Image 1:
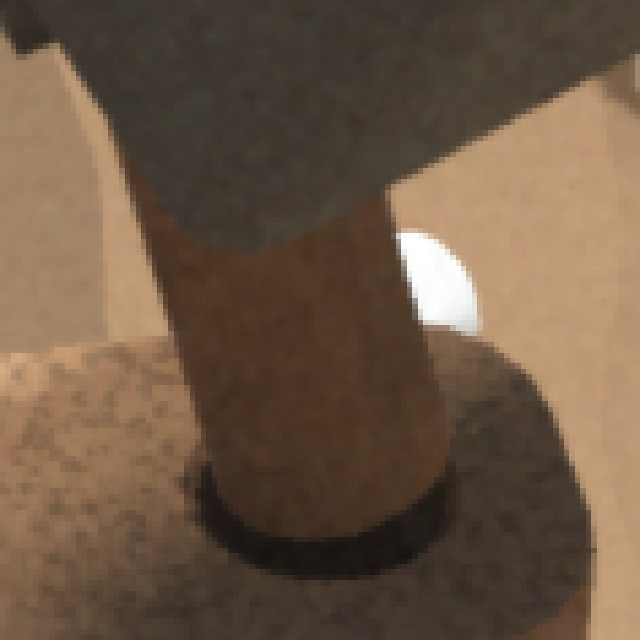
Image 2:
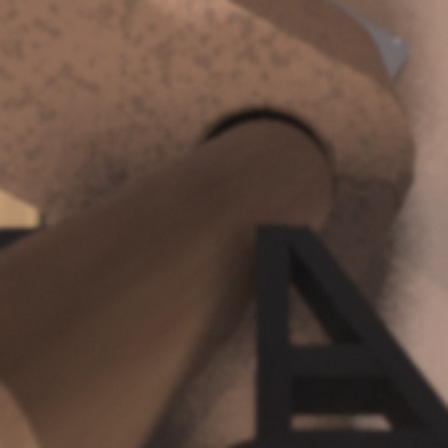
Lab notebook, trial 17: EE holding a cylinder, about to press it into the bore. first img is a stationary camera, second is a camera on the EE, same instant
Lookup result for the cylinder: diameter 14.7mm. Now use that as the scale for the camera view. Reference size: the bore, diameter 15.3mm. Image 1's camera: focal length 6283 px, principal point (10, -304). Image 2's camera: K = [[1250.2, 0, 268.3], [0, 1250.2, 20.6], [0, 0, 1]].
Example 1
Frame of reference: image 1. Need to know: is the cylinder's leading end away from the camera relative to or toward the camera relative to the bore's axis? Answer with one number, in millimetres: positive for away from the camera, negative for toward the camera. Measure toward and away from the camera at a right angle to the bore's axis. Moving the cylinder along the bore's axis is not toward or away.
0.1

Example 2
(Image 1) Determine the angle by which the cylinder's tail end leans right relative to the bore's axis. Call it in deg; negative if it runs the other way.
-14
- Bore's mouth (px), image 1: (320, 487)
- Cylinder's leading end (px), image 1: (336, 466)
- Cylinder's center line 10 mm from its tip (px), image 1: (302, 345)
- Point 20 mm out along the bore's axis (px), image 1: (332, 233)
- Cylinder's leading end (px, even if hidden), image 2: (268, 185)
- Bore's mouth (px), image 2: (261, 176)
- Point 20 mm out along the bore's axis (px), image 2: (259, 239)
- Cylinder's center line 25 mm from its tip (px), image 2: (212, 230)
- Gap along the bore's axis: 1.7 mm
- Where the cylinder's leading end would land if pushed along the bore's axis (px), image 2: (268, 180)
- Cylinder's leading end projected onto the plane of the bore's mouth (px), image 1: (335, 486)
